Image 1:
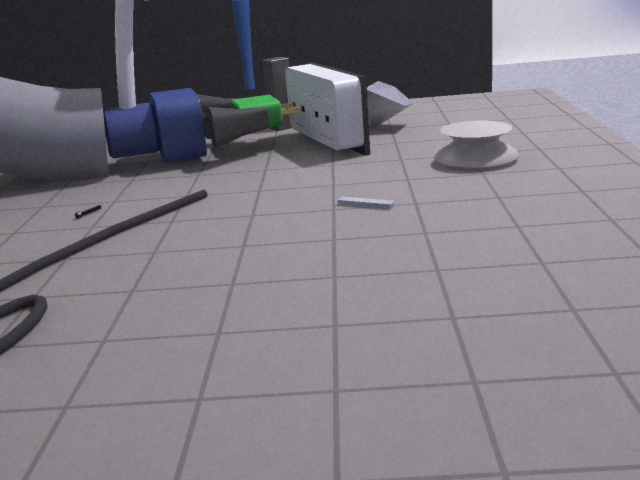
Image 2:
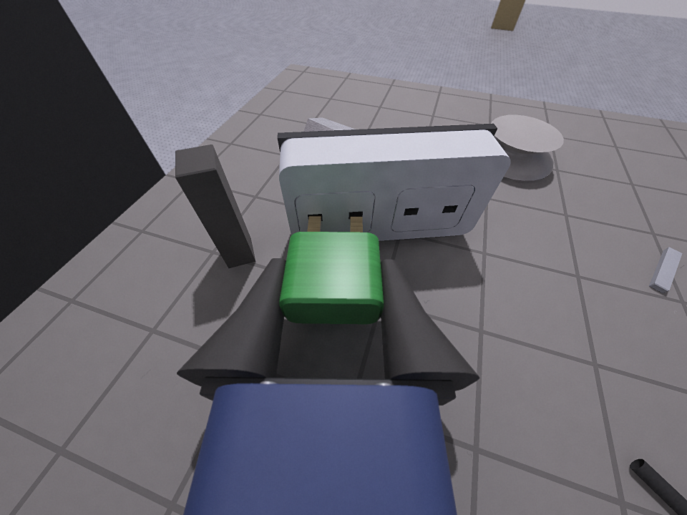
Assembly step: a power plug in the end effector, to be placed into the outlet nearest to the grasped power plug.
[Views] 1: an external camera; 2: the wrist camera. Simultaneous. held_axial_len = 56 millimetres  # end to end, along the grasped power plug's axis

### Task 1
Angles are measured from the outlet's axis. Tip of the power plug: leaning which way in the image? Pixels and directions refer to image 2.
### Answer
Right
